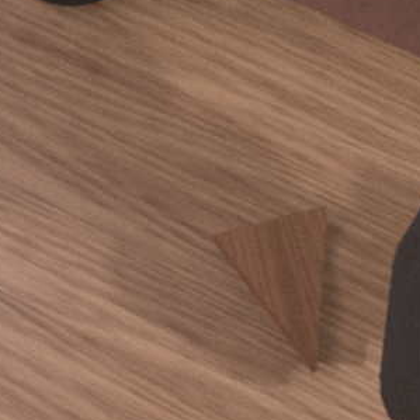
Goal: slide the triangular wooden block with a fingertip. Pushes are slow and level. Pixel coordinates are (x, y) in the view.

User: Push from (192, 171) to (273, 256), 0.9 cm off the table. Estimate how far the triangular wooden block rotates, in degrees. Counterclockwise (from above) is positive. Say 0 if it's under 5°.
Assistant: 0
